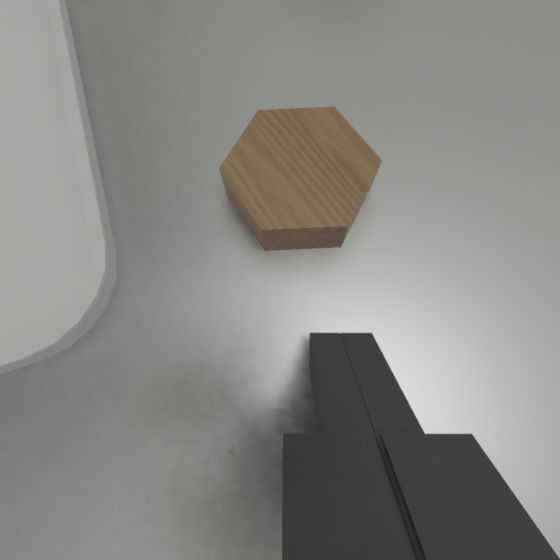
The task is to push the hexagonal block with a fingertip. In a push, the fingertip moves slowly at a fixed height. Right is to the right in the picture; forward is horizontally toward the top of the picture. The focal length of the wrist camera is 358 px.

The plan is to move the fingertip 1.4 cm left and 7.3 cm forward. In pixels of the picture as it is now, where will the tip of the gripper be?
[302, 201]

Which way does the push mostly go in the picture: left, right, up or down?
up

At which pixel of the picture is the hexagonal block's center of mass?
[299, 178]

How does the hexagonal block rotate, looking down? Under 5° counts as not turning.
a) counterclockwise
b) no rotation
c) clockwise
b
